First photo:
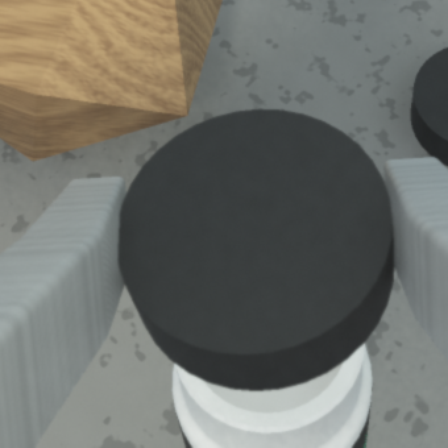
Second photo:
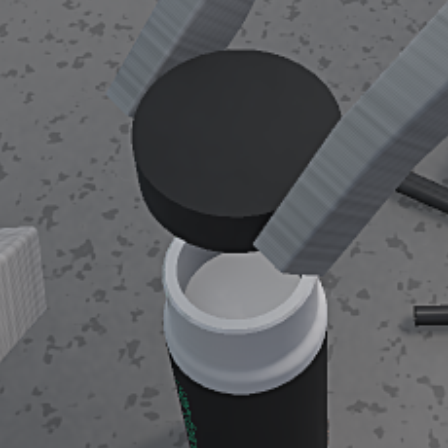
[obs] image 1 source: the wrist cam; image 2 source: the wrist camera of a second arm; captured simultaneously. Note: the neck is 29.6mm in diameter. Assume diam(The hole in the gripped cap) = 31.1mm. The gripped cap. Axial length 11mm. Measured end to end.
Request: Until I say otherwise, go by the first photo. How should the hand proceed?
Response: Tilt the gripped cap's rear end 5° right, pivoting on its leading end. Shift the gripped cap 2.2 mm to the far side. Then guide it straight on.
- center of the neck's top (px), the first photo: [268, 334]
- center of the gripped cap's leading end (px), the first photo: [263, 264]
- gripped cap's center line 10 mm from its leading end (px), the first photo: [253, 226]
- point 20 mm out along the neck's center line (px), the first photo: [263, 274]
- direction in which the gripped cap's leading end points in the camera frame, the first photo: [0.12, 0.63, 0.77]
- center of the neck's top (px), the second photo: [240, 264]
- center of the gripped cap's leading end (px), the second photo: [240, 167]
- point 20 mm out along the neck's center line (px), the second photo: [233, 199]
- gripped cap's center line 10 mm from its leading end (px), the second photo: [238, 132]
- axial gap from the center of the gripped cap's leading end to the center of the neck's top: 27.2 mm
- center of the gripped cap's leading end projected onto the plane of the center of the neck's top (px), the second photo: [249, 257]
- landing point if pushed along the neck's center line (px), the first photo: [269, 348]
